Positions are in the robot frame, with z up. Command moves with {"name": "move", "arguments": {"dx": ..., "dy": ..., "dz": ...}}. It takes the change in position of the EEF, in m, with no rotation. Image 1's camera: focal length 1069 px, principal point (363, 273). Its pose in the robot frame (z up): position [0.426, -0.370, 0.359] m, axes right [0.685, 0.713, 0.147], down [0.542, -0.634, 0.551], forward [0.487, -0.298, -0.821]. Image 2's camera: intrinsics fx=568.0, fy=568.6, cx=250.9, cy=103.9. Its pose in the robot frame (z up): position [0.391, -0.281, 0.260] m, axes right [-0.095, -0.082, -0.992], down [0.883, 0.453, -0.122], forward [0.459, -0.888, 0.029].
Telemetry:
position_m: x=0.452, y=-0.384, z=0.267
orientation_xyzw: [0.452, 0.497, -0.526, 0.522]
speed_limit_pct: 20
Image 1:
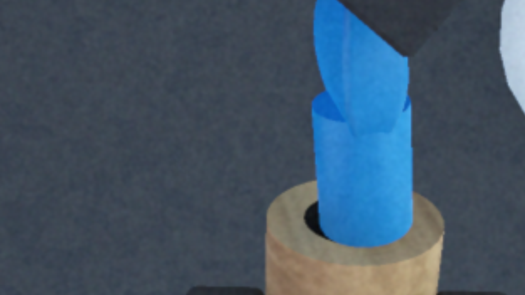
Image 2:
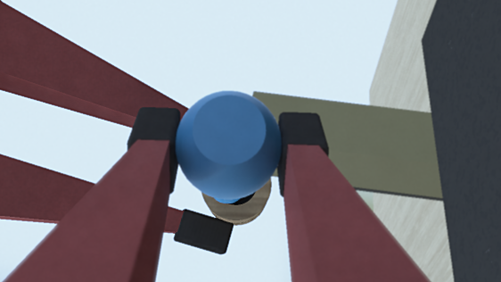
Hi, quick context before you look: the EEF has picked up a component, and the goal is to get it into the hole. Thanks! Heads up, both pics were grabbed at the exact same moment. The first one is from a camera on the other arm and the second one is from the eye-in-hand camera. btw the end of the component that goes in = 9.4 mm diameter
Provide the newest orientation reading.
[0.452, 0.497, -0.526, 0.522]

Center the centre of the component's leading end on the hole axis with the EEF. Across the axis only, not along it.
{"name": "move", "arguments": {"dx": -0.001, "dy": -0.001, "dz": -0.002}}
